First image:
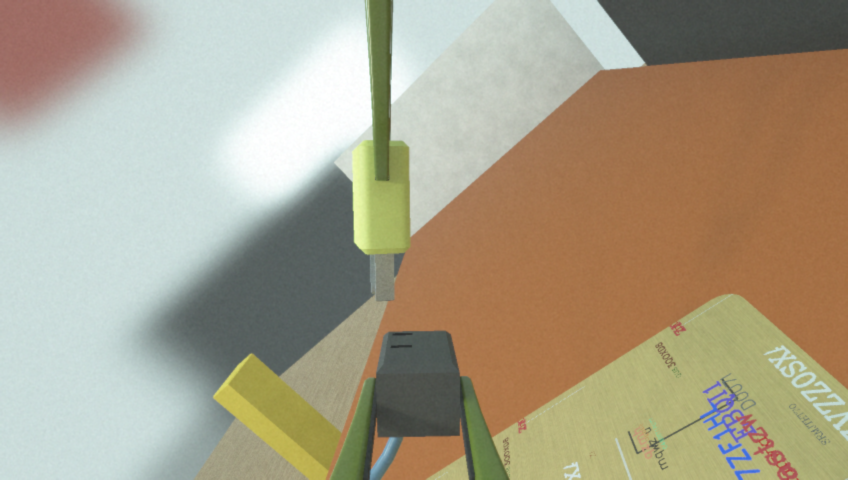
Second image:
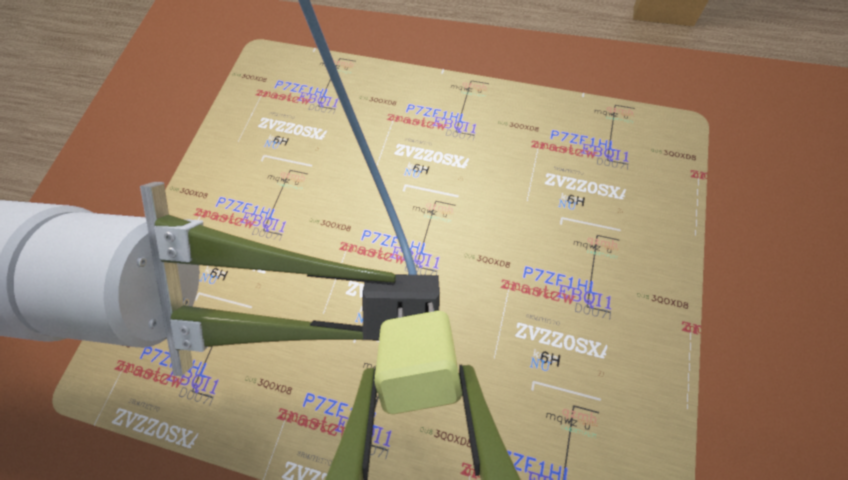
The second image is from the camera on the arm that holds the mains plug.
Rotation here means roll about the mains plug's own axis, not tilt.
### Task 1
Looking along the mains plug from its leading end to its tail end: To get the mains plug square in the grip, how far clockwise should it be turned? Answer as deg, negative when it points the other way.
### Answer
-10
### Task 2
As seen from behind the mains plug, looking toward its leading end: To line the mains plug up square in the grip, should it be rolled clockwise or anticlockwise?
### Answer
Clockwise
